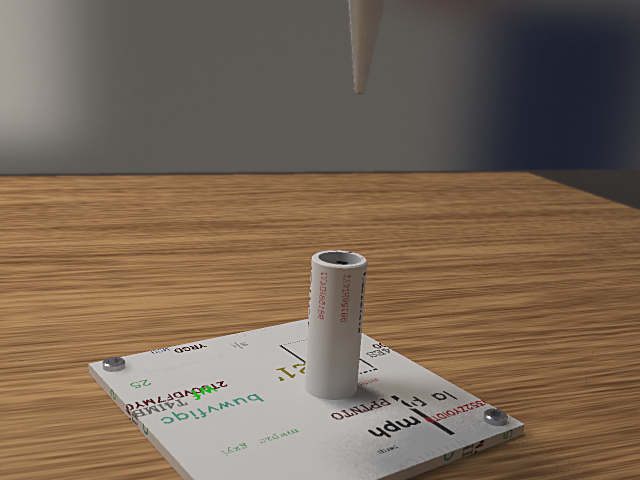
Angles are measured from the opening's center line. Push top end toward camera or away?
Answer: away
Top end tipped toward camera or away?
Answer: toward
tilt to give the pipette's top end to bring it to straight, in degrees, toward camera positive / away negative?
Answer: -4°
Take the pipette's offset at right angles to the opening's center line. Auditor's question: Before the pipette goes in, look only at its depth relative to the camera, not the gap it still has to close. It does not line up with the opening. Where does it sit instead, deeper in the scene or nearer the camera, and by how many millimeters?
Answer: Nearer the camera, 2.6 mm
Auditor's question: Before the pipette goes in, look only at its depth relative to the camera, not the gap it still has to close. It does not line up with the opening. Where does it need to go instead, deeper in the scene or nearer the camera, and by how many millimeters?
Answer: Deeper in the scene, 2.6 mm
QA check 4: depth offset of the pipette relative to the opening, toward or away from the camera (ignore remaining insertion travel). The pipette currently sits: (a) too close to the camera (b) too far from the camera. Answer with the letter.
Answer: a
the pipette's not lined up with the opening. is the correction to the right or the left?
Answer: to the left
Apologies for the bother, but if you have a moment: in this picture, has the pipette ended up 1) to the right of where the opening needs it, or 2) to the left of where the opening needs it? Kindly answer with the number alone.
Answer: 1
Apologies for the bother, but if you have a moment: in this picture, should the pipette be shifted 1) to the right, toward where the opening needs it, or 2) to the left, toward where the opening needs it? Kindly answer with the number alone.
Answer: 2
